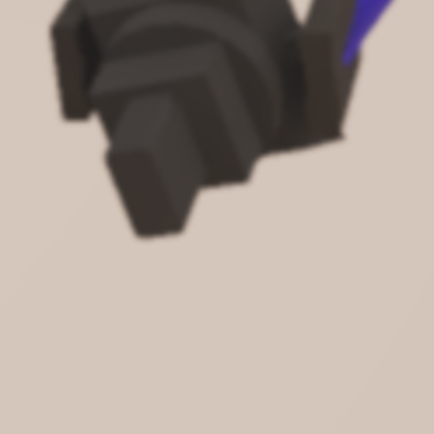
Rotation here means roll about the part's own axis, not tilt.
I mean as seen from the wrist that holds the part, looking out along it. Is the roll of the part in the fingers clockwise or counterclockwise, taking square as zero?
clockwise
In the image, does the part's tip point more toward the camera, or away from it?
toward
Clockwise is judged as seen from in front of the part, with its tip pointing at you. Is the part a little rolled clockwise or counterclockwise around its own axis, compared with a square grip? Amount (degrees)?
14° counterclockwise
